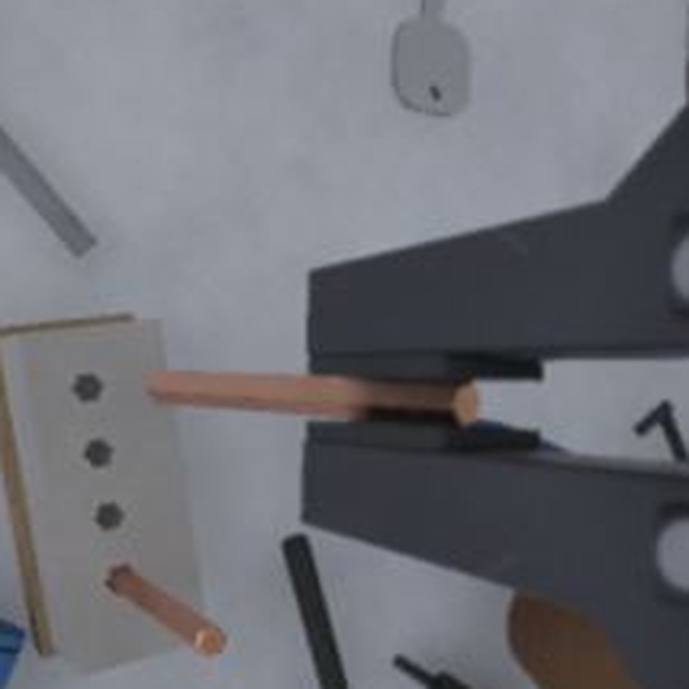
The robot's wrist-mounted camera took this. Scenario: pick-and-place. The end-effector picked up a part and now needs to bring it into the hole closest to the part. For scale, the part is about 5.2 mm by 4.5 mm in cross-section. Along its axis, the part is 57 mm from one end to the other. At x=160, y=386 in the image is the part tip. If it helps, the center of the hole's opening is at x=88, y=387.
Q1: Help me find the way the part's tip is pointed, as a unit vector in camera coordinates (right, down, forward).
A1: [-0.71, -0.08, 0.70]
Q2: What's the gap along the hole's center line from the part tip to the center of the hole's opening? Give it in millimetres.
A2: Hard to tell from nearly end-on: about 38 to 57 mm. A look from the side would help.
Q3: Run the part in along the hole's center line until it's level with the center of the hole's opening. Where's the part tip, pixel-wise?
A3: x=79, y=384
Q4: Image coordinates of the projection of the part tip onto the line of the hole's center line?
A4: x=171, y=390
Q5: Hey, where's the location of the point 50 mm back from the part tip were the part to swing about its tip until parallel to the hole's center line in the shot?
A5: x=316, y=389
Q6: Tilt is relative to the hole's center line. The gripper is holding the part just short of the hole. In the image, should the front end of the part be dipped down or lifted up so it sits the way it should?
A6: down
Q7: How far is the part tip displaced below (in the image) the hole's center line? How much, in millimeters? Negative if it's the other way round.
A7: -1
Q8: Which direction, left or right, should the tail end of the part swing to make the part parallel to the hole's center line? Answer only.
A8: left
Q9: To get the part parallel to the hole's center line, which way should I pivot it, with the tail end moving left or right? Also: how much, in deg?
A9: left, 15°
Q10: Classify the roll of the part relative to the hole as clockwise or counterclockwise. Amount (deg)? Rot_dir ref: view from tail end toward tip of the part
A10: Unclear from this view: probably between 7° clockwise and 22° counterclockwise. A closer look or another angle would help.
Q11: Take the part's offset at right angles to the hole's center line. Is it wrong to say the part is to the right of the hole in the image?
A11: Yes
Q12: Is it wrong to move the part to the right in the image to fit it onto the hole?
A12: No
